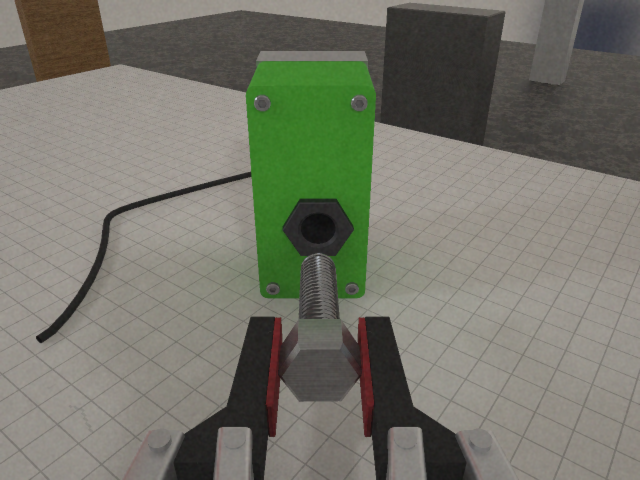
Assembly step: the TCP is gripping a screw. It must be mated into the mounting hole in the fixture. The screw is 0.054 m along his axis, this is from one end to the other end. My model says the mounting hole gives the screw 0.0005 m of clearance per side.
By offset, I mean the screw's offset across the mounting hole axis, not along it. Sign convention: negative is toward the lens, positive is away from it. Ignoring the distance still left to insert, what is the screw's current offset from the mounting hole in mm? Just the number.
1.3
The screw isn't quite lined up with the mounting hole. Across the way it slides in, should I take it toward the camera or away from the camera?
toward
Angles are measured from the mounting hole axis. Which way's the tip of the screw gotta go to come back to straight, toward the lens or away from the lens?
Toward
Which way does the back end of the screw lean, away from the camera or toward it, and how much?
Toward the camera, 5 degrees.
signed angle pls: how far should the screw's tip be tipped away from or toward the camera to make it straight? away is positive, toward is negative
-5°
